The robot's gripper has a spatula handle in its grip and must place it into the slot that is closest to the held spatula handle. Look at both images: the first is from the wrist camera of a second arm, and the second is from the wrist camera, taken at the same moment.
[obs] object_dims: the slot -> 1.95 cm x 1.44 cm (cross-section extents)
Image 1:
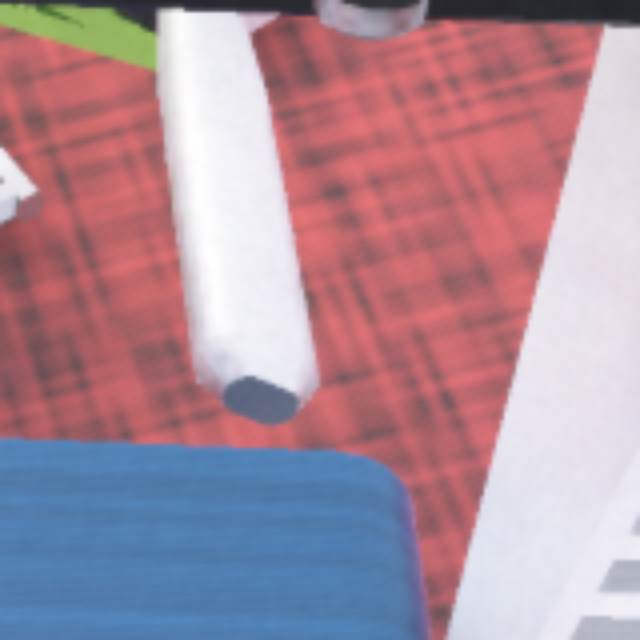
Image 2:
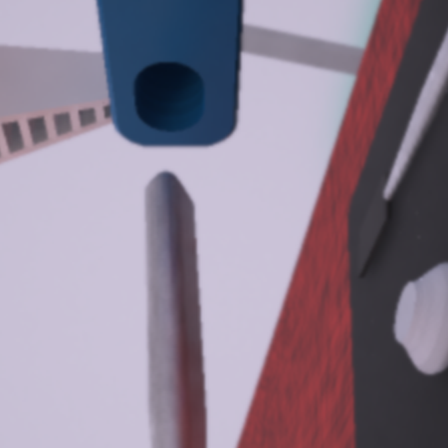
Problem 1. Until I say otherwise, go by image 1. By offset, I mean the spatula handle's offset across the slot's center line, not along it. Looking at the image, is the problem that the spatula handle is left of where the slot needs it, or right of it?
It's right of it.
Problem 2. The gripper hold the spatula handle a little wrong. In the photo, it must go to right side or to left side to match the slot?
Left side
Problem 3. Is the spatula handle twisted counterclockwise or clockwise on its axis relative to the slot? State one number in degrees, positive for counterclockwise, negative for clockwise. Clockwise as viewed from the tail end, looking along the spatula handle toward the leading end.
24
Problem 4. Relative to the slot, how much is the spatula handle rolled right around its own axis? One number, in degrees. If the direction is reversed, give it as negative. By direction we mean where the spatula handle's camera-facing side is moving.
24
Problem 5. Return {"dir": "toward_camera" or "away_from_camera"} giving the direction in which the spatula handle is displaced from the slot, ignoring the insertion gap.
{"dir": "away_from_camera"}
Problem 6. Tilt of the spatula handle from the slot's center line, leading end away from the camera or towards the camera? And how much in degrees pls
towards, 2 deg
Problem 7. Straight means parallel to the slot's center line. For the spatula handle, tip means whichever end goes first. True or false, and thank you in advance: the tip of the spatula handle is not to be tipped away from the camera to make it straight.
False
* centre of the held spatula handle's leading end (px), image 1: (260, 401)
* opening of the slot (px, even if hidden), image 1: (216, 543)
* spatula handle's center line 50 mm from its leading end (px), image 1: (213, 100)
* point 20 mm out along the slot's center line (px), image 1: (206, 385)
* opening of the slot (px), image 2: (169, 98)
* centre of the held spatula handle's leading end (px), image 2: (169, 183)
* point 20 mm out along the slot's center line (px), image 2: (167, 173)
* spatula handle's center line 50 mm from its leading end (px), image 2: (177, 412)
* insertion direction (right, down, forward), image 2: [0.00, -0.85, 0.52]
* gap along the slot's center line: 18.3 mm
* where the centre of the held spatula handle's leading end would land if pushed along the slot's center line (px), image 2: (171, 115)
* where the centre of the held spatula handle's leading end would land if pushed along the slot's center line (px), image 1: (273, 547)
